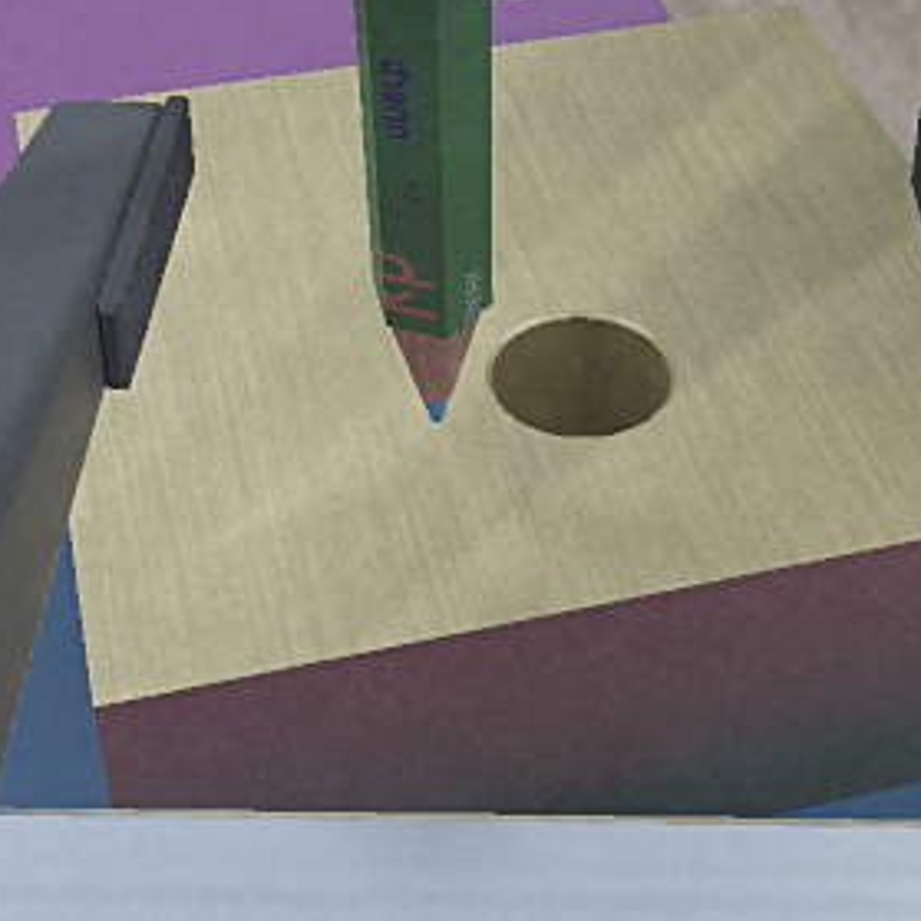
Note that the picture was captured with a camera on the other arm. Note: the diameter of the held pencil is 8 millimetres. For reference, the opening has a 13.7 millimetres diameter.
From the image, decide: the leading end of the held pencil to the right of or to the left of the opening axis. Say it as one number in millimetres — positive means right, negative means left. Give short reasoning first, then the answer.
Leading end at [437, 418], opening at [581, 371]
Gap along the axis ≈ 7.9 mm
Pushed straight in, it lands at [439, 500]
Its miss has a component of 141.5 px left
Scale that way ≈ 13.66 px/mm
Offset = 141.5 / 13.66 = 10.4 mm
=> -10.4
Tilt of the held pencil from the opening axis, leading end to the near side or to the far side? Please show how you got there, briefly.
If it were straight, the held pencil would be seen about 47° from end-on
It's seen about 36° from end-on
Its upper end leans 47 - 36 = 11° to the near side, so its leading end points to the far side
=> Far side
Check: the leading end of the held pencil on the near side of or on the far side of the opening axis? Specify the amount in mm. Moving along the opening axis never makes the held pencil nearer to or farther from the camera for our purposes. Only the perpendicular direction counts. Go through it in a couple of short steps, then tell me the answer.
Leading end at [437, 418], opening at [581, 371]
Gap along the axis ≈ 7.9 mm
Pushed straight in, it lands at [439, 500]
Its miss has a component of 128.8 px to the near side
Scale that way ≈ 9.45 px/mm
Offset = 128.8 / 9.45 = 13.6 mm
=> 13.6 mm to the near side
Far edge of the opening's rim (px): [579, 313]
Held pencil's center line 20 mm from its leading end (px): [430, 226]
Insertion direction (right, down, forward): [-0.02, 0.80, 0.60]
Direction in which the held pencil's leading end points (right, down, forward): [-0.02, 0.67, 0.74]
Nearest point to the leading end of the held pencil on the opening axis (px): [583, 291]
